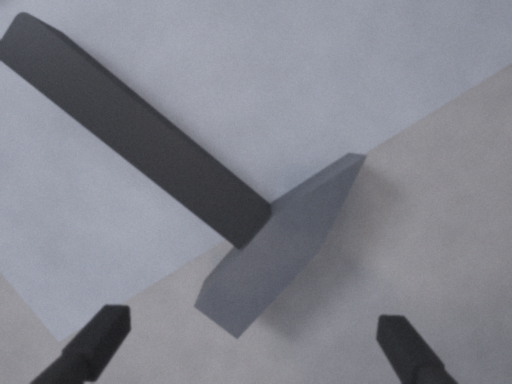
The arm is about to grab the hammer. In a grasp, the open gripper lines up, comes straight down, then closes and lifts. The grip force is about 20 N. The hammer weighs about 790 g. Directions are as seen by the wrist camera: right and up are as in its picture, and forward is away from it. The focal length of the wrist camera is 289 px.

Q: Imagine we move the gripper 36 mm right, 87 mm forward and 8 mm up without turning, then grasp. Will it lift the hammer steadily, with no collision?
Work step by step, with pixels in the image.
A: Open fingertips: [253, 241] and [375, 245]
Their height above the table: 11 mm
Way in: a finger hits the hammer at [238, 259].
Answer: No

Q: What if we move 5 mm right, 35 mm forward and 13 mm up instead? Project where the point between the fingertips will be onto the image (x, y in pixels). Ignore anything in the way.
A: [266, 253]

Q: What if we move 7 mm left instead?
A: [231, 322]

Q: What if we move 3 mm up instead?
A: [253, 313]

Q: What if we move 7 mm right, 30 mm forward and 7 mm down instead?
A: [271, 306]
